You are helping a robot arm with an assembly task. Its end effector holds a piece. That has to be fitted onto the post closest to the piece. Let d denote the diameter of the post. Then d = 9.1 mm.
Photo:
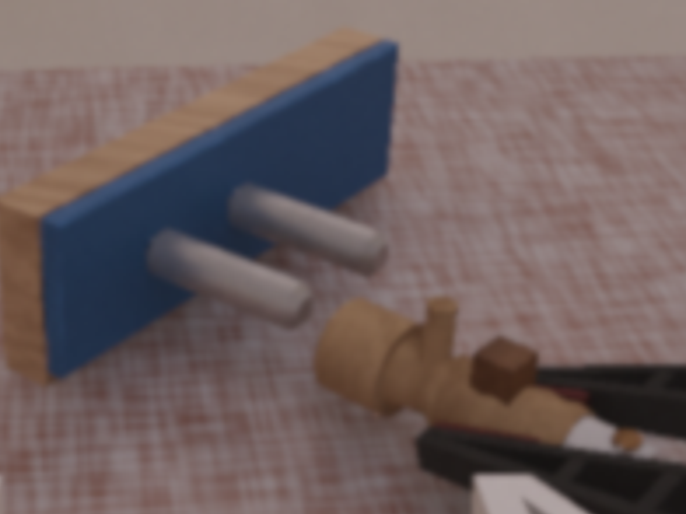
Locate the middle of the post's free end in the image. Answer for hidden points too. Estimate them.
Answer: (305, 310)
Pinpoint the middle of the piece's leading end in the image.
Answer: (343, 343)
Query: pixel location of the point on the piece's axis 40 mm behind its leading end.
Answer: (537, 432)
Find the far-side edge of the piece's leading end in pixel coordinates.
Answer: (364, 351)
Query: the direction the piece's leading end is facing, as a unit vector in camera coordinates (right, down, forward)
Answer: [-0.76, -0.38, 0.53]
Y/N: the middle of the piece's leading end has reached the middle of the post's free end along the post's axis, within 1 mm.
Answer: no
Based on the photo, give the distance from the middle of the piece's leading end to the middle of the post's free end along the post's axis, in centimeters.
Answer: 0.7 cm
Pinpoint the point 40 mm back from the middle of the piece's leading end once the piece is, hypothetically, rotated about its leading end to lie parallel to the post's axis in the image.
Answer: (543, 426)
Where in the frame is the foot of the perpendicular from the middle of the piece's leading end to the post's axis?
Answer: (339, 324)
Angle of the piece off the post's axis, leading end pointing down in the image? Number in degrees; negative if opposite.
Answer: -2
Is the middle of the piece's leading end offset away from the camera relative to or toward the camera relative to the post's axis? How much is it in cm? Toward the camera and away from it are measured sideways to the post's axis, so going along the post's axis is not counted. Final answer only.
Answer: away, 0.4 cm
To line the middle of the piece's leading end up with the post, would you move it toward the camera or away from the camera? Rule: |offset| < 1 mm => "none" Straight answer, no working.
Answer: toward
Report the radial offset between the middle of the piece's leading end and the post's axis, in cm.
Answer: 0.5 cm
